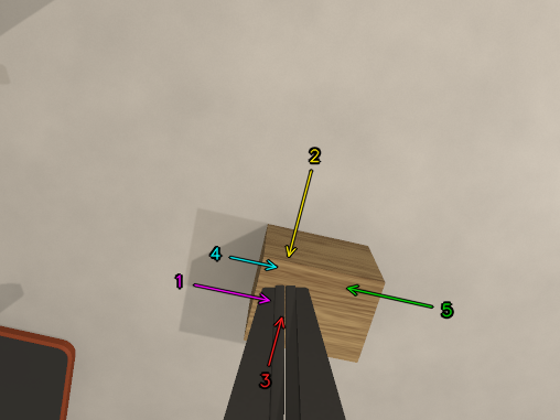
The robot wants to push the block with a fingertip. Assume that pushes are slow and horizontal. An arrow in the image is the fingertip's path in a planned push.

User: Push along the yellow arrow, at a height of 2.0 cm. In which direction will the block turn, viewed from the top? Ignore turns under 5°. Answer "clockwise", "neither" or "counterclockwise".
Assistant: counterclockwise

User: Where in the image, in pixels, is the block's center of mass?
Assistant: [310, 289]

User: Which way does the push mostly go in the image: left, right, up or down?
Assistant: down

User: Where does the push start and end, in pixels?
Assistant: From [311, 170] to [288, 255]
